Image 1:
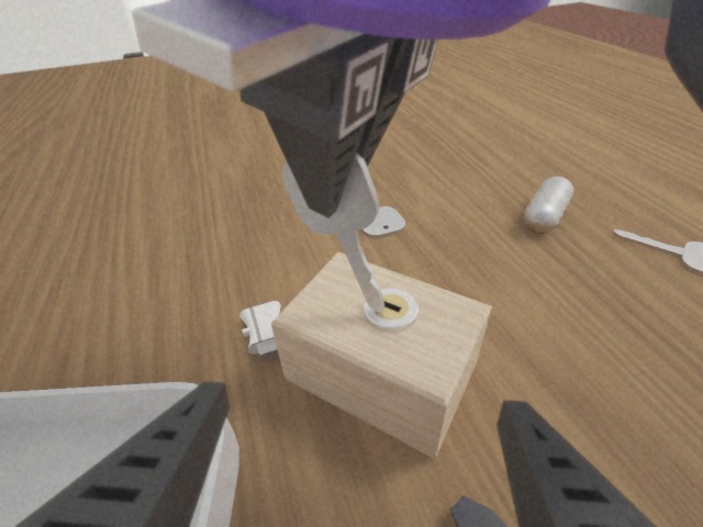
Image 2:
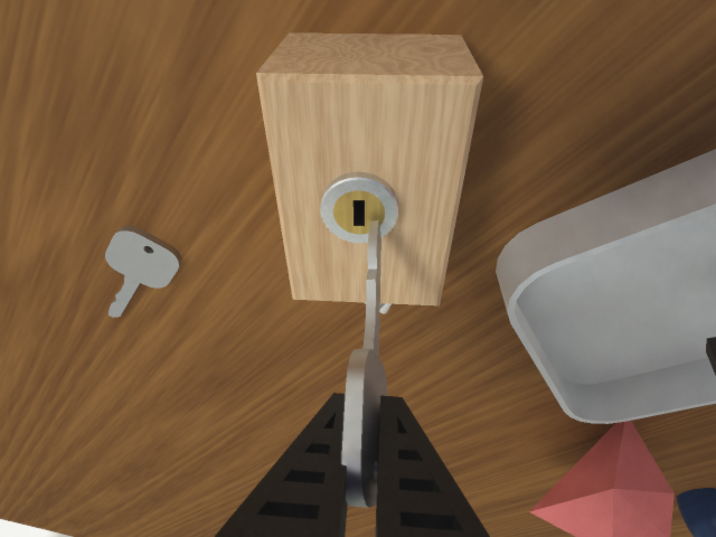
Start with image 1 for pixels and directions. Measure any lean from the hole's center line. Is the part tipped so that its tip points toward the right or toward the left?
Its tip points toward the right.

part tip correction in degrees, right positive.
-19

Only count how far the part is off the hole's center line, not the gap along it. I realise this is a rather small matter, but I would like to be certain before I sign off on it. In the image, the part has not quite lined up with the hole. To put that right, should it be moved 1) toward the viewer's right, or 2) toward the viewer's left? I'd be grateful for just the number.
1

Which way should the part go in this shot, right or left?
It should go right.

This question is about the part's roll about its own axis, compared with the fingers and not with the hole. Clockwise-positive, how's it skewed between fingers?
-11°

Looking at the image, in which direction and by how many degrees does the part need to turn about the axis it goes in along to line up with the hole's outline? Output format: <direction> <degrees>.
clockwise 11

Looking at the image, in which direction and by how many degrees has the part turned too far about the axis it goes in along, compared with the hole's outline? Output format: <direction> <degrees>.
counterclockwise 11

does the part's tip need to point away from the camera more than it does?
yes

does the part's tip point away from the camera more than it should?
no

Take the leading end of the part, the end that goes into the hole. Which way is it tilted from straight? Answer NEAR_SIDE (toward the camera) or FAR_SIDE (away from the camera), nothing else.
NEAR_SIDE

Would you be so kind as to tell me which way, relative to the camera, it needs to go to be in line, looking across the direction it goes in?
Away from the camera

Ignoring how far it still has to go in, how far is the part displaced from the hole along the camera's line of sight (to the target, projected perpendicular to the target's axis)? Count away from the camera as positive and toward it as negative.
-2.8 mm

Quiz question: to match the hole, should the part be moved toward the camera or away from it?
Away from it
